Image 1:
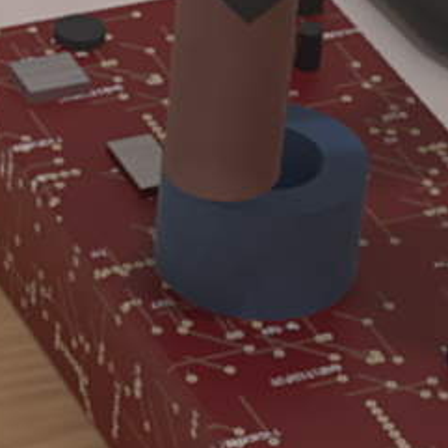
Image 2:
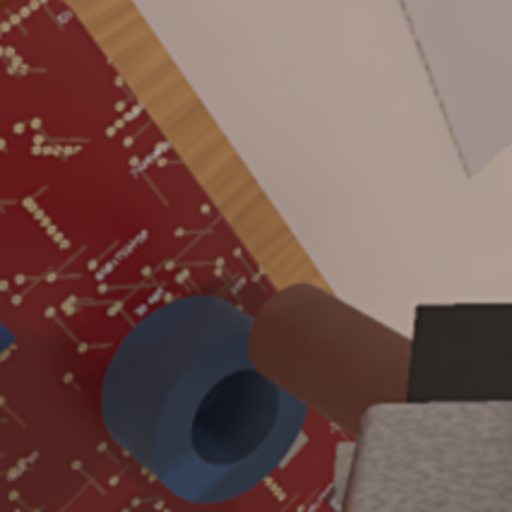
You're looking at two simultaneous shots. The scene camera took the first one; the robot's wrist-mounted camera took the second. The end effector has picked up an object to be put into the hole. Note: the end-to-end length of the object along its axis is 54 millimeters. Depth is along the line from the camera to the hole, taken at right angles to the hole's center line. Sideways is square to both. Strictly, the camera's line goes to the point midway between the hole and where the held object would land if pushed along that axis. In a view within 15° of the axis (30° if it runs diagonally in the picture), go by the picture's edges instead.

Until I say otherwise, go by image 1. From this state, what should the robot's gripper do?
Move the object 5.2 mm right and 14.9 mm away from the camera. Then guide it straight in.
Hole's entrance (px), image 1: [265, 156]
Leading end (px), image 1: [221, 167]
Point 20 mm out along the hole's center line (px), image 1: [280, 18]
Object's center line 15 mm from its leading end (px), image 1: [231, 61]
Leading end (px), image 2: [291, 330]
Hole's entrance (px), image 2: [236, 417]
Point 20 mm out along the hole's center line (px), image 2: [317, 477]
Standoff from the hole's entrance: 7.8 mm
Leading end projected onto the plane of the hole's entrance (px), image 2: [260, 311]
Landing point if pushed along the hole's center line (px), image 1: [216, 221]
